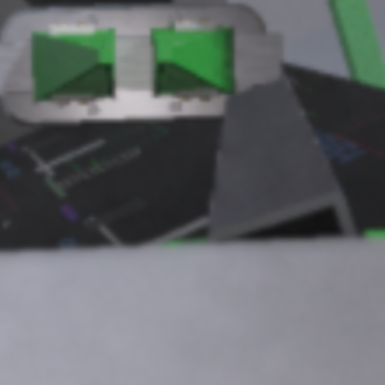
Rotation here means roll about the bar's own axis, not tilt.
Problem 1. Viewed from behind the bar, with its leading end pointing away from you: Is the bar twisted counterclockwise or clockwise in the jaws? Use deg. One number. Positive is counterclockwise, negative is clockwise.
15.9
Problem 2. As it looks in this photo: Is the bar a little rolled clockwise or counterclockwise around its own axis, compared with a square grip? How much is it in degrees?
Counterclockwise, 15.9°
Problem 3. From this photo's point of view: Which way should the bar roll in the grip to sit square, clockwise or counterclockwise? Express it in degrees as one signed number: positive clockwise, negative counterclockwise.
15.9
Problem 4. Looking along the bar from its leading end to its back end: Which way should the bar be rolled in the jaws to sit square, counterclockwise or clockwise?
Counterclockwise
